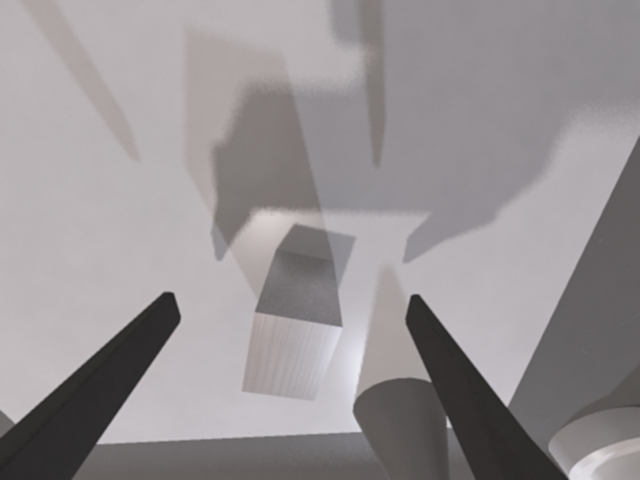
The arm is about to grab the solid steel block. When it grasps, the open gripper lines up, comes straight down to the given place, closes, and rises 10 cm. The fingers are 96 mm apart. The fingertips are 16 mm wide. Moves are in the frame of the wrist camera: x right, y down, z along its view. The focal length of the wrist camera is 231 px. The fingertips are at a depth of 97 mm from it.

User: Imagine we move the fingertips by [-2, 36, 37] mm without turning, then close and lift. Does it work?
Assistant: No.
